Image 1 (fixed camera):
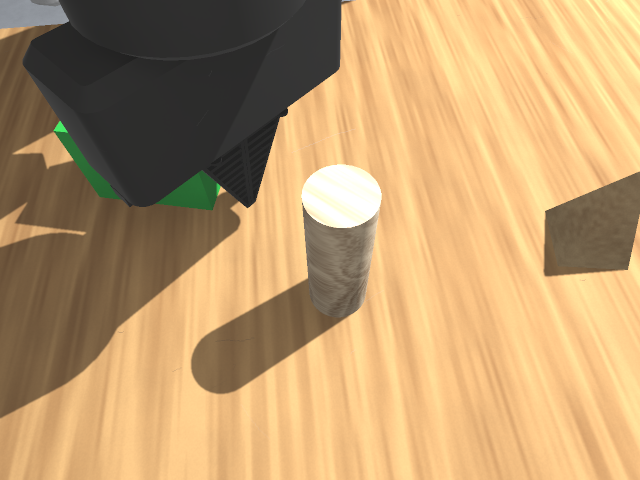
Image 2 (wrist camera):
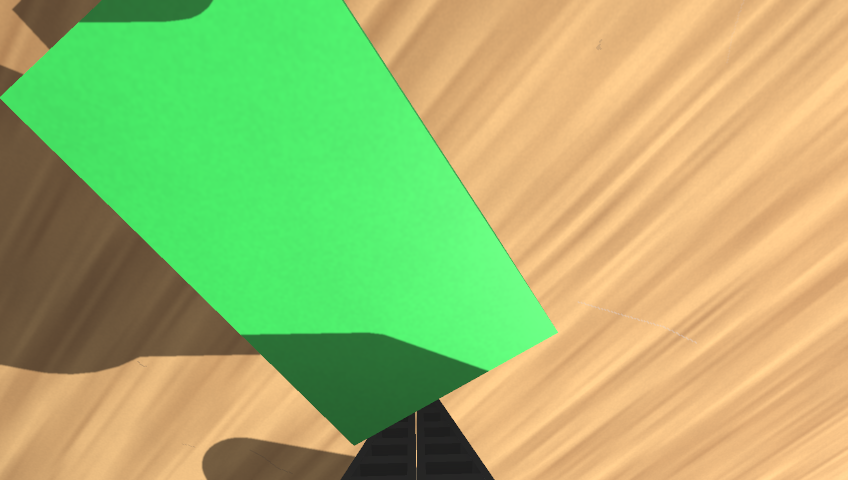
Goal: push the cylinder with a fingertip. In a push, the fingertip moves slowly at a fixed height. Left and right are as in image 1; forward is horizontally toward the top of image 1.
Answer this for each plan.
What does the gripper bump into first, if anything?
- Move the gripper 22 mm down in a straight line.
The table
